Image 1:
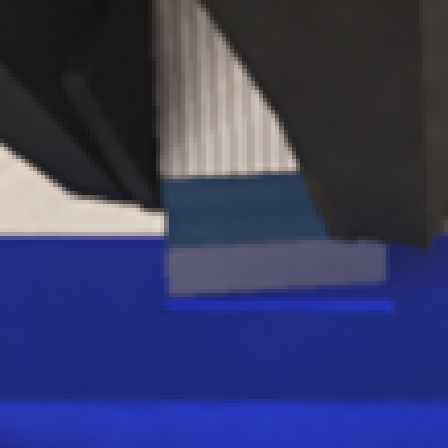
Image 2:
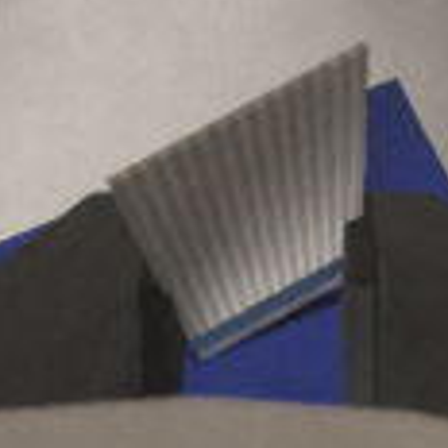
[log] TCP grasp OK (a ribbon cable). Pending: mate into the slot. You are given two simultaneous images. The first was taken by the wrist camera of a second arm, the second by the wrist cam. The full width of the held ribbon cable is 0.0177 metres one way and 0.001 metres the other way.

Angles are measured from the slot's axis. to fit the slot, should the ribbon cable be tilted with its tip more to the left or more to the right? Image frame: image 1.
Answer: left
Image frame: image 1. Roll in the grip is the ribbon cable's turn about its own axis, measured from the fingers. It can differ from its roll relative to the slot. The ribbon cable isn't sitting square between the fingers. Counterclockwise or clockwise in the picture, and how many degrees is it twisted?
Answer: Counterclockwise, 29°
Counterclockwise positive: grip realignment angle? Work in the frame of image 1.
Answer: -29°
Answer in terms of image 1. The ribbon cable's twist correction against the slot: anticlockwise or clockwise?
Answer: The twist correction is clockwise.
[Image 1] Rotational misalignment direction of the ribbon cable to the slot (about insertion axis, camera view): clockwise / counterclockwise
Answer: counterclockwise
